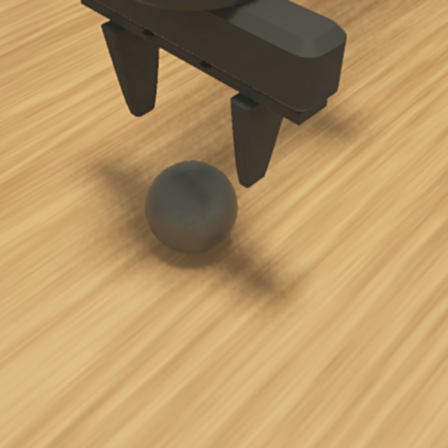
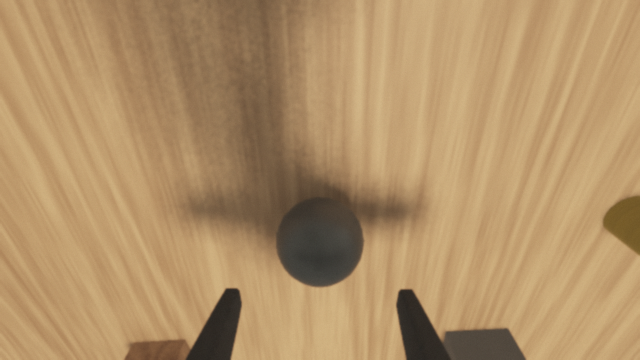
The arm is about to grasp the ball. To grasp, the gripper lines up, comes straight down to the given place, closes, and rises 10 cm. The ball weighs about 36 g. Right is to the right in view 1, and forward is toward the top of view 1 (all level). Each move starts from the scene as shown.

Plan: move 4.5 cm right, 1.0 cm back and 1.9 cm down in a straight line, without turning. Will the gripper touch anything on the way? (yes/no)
no

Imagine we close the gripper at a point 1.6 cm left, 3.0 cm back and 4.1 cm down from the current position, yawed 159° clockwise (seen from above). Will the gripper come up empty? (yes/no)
yes

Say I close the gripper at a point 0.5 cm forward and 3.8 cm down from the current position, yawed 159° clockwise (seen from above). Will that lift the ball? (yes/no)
yes

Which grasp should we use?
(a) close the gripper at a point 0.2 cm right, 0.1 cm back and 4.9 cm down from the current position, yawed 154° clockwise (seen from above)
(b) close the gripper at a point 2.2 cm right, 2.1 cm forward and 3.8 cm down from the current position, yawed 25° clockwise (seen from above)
(a)

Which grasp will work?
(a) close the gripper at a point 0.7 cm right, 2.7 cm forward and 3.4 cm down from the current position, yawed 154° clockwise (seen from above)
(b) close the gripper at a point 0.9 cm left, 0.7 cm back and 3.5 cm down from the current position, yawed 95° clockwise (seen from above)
(b)

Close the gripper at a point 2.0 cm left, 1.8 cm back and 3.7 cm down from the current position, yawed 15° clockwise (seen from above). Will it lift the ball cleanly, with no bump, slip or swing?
No

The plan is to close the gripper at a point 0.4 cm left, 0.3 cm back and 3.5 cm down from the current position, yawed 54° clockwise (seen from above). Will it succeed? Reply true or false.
true

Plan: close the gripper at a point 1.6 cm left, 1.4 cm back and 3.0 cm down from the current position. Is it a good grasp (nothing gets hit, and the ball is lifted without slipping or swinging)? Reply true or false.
false

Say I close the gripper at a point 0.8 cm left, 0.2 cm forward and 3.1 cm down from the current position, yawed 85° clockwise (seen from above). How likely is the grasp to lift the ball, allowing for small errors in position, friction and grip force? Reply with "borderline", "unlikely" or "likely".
borderline

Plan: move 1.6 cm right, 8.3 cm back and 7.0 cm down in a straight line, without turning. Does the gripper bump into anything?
Yes
